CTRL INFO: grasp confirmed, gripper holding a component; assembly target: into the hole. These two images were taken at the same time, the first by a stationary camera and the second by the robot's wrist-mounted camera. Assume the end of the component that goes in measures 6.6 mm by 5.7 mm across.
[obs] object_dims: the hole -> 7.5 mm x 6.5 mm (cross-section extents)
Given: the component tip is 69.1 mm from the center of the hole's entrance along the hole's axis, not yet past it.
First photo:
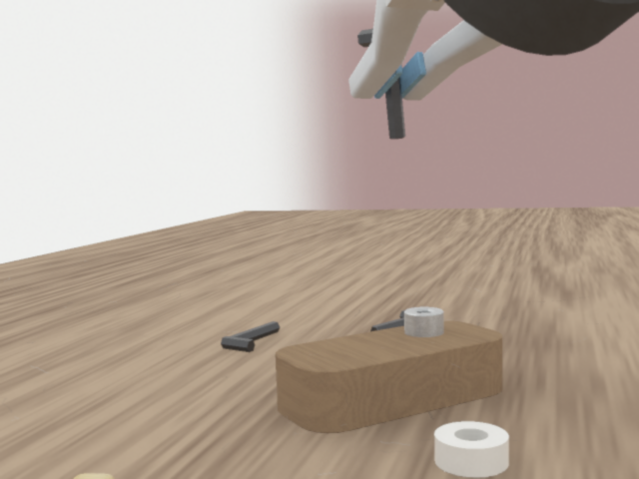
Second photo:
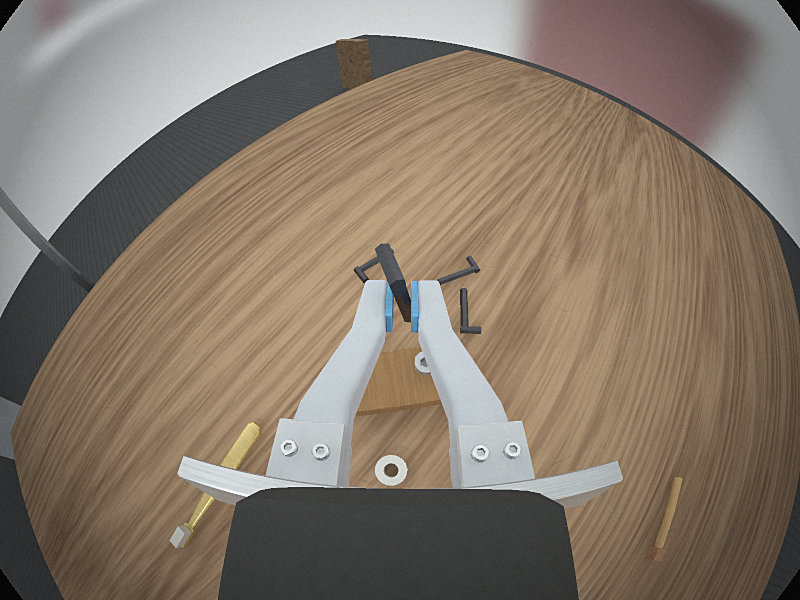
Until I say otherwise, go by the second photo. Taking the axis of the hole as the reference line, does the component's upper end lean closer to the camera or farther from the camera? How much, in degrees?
5.5° closer
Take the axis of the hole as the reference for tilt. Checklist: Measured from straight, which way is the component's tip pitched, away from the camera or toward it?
The tip is pitched 5.5° away from the camera.
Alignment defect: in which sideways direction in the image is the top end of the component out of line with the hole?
Left
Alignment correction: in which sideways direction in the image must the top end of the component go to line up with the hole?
Right
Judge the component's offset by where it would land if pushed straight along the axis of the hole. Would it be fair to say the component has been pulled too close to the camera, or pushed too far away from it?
pulled
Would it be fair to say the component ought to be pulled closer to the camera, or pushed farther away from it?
pushed
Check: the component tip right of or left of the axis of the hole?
Left
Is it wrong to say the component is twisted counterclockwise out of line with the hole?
No
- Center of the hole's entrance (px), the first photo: [423, 310]
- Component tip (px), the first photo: [397, 138]
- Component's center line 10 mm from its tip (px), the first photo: [395, 112]
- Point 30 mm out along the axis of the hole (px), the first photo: [422, 236]
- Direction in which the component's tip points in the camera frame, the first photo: [0.12, 0.96, 0.24]
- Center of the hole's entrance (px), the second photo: [426, 361]
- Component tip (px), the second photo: [409, 316]
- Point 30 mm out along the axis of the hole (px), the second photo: [428, 345]
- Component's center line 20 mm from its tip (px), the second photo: [402, 299]
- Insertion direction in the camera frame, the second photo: [0.04, 0.50, 0.87]
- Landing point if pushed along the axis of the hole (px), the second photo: [410, 362]
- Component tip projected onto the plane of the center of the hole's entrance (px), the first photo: [401, 313]
